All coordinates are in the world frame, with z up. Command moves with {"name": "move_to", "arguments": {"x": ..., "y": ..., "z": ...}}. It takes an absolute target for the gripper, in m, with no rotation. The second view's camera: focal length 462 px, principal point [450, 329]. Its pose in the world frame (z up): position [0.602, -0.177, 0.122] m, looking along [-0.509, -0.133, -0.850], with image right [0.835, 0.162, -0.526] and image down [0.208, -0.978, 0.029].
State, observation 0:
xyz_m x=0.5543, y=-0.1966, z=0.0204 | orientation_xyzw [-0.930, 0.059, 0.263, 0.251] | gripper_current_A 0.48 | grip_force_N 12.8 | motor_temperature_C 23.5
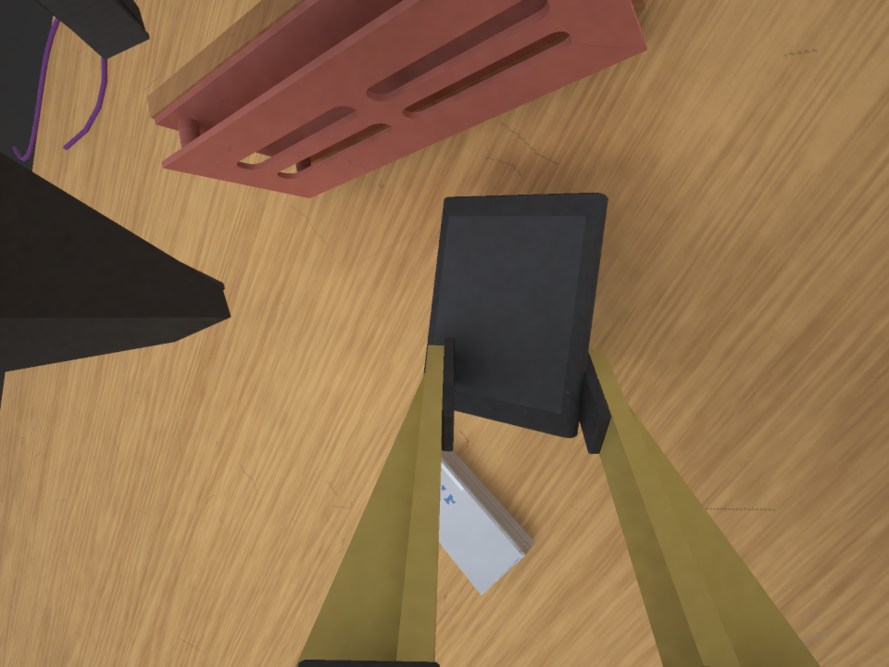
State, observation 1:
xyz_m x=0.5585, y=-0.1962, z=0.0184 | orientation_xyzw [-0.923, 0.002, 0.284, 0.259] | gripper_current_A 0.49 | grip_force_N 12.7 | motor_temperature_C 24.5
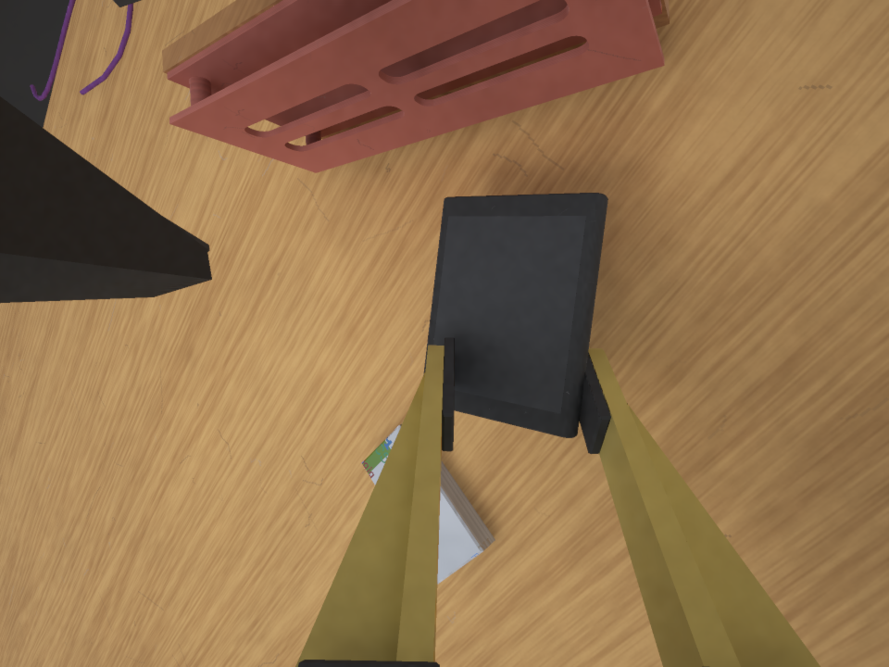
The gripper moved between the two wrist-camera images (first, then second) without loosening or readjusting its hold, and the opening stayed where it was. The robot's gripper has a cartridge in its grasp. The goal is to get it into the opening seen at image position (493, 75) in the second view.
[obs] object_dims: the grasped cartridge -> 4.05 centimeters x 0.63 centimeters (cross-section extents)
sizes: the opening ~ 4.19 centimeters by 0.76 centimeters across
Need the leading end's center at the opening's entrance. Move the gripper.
{"name": "move_to", "arguments": {"x": 0.5503, "y": -0.1711, "z": 0.0255}}
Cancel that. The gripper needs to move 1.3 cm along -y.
{"name": "move_to", "arguments": {"x": 0.5585, "y": -0.2092, "z": 0.0184}}
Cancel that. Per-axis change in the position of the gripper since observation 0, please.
x=0.0042, y=0.0004, z=-0.0020
